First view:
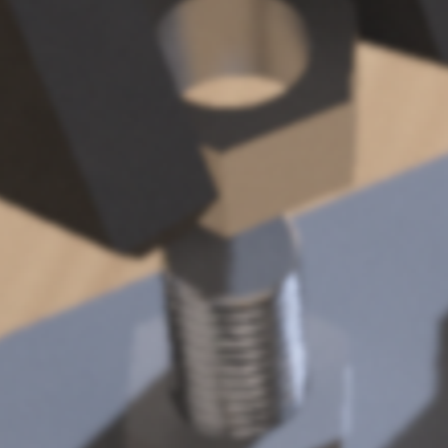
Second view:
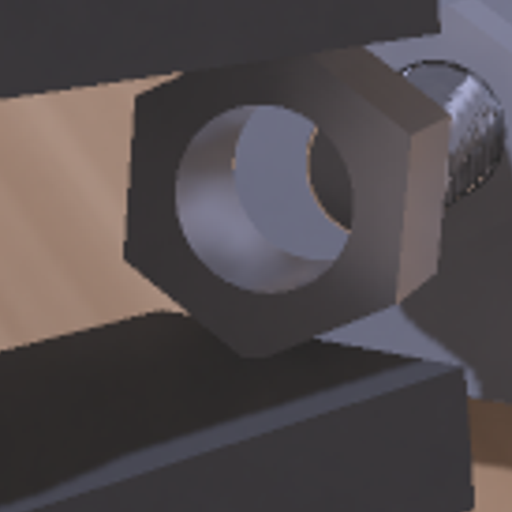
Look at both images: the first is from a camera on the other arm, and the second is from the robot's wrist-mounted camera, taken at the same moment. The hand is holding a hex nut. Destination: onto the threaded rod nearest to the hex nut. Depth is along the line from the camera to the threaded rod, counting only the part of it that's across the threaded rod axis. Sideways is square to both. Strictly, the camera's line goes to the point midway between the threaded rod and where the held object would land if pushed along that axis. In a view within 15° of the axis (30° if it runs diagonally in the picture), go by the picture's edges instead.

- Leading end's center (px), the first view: (237, 133)
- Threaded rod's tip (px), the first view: (230, 246)
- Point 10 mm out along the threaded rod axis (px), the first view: (223, 130)
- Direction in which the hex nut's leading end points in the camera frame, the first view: [-0.01, 0.63, 0.78]
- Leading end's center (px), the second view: (315, 172)
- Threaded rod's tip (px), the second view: (375, 167)
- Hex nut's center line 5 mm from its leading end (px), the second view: (278, 191)
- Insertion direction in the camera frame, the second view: [0.22, -0.10, 0.97]
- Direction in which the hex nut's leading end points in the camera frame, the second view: [0.25, -0.11, 0.96]
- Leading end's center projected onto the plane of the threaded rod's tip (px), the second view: (365, 145)
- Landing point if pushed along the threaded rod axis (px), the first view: (242, 231)

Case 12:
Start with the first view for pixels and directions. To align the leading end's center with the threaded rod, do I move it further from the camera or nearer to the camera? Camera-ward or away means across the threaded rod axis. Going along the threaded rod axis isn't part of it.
Nearer

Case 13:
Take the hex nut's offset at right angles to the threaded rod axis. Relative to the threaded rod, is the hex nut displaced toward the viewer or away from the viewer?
Away from the viewer

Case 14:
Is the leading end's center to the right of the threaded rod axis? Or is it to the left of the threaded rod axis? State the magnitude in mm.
0.7 mm right
